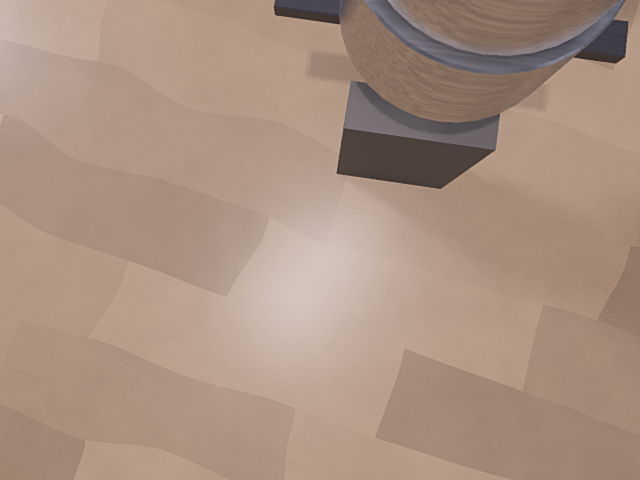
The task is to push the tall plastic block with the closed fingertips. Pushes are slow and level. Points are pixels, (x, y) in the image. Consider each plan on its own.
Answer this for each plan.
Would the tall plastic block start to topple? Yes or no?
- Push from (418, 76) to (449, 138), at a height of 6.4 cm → Yes
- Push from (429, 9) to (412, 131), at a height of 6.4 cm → Yes
